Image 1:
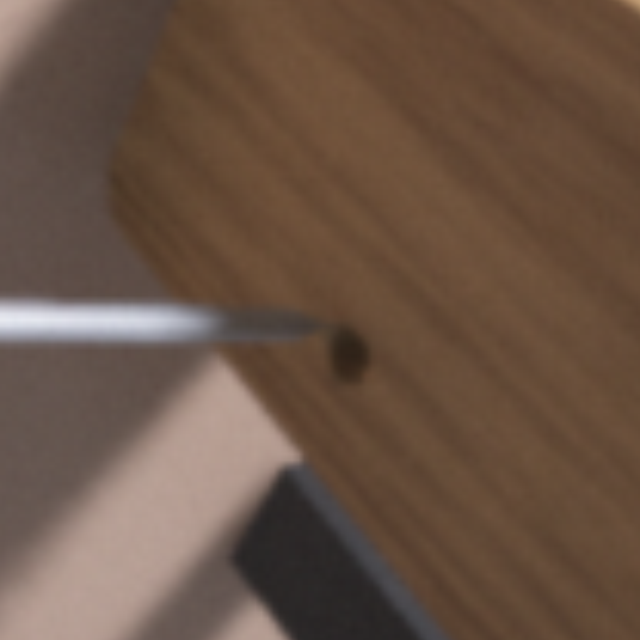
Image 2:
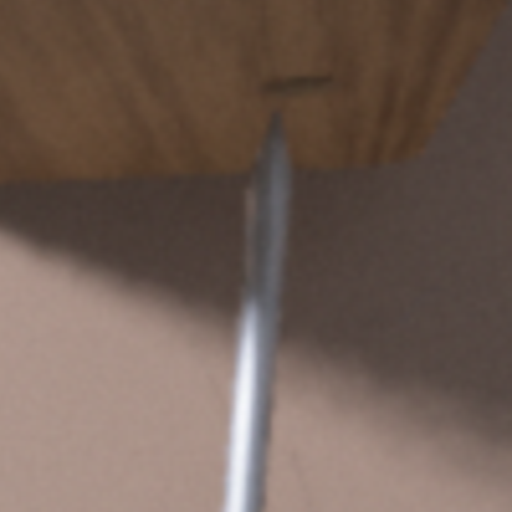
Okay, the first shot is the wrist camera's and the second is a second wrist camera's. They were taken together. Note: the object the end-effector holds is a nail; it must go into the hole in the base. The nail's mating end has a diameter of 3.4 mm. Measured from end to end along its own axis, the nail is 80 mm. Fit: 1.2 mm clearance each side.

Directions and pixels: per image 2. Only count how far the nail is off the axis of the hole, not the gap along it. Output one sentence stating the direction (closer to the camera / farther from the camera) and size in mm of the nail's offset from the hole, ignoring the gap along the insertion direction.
The nail is 2.6 mm farther from the camera.
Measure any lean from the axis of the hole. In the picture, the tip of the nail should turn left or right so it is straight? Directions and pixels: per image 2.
left
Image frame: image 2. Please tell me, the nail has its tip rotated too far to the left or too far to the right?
Too far to the right.
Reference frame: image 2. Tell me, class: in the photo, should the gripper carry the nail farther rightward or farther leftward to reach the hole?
It should carry it farther rightward.
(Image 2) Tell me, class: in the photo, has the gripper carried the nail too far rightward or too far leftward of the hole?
It has carried it too far leftward.
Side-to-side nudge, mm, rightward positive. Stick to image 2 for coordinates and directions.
2.2 mm
